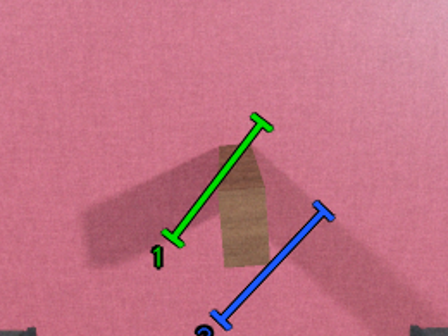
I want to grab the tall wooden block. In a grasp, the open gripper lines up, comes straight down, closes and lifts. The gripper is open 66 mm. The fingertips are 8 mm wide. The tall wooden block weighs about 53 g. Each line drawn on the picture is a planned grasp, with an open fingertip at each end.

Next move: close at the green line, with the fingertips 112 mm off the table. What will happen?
It slips out as the fingers close.
